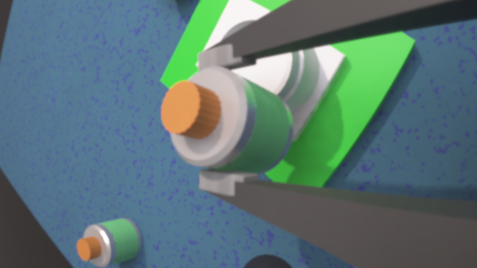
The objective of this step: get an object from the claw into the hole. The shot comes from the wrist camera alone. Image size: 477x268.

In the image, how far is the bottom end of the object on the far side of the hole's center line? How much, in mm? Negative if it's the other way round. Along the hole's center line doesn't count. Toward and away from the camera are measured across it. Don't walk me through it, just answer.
-12.7
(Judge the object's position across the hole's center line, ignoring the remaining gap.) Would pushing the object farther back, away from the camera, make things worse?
No
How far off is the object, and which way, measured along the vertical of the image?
33.8 mm toward the bottom
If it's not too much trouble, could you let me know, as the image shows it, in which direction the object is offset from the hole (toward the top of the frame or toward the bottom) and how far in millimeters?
Toward the bottom of the frame, 33.8 mm
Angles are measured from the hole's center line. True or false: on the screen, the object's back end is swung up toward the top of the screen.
True
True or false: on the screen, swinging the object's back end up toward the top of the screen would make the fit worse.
True
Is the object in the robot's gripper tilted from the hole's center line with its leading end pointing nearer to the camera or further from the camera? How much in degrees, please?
Nearer, 9°
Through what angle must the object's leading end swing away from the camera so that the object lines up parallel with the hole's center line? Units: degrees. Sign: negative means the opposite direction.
9
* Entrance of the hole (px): (249, 59)
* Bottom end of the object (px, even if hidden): (258, 133)
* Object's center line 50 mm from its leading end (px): (183, 108)
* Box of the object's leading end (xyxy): [228, 96, 291, 171]
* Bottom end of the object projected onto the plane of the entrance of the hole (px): (261, 132)
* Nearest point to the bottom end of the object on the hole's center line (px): (245, 58)
